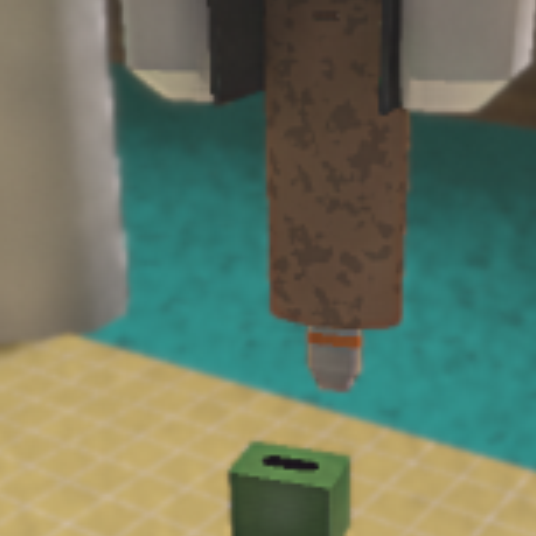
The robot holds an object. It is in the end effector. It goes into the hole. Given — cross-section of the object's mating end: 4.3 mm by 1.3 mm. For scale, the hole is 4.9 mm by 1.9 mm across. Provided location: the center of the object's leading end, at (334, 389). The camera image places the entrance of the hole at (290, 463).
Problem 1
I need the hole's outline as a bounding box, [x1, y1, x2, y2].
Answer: [261, 455, 319, 471]
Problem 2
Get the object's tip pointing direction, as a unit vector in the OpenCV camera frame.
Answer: [0.01, 0.90, 0.44]
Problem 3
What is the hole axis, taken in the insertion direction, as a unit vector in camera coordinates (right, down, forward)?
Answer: [0.01, 0.89, 0.45]
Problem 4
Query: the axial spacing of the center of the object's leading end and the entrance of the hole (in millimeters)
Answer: 7.5 mm
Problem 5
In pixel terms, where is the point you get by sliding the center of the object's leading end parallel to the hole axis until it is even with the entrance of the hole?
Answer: (333, 473)
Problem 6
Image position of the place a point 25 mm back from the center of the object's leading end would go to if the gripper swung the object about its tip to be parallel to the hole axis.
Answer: (338, 45)
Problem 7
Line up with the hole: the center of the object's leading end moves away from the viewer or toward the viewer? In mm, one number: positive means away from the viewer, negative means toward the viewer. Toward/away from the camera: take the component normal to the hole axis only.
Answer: 1.7
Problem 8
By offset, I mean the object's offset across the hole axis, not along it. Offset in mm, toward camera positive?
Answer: 1.7 mm
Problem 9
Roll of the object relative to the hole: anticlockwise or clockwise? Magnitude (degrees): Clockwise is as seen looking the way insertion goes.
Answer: Can't tell exactly from this view: probably between 11.0° clockwise and 19.0° anticlockwise. I'd look again from closer, or from another side.
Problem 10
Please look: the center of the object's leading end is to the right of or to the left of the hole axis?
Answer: Right
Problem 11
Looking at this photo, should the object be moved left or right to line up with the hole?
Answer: It should be moved left.
